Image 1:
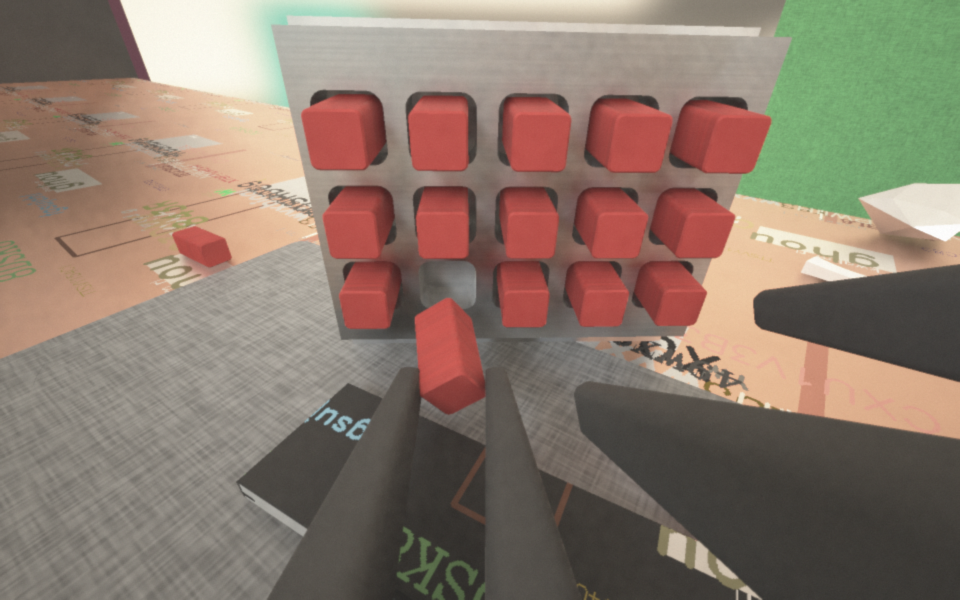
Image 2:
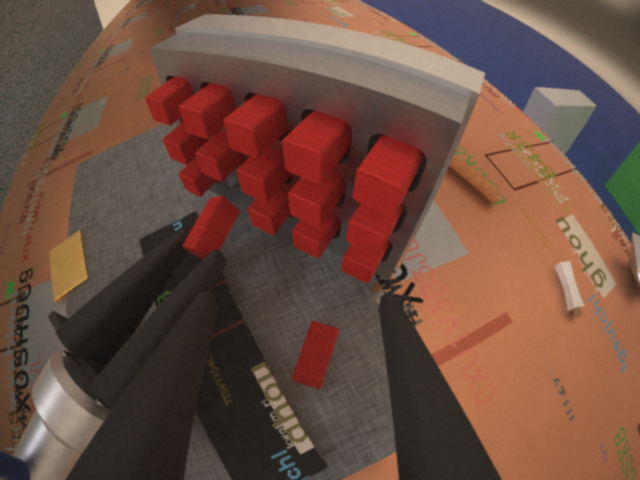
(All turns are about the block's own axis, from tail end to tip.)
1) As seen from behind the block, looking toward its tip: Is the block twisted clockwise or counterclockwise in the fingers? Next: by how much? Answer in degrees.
counterclockwise, 31 degrees
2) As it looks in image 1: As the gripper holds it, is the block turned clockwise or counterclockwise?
counterclockwise
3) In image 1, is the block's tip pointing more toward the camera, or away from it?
away
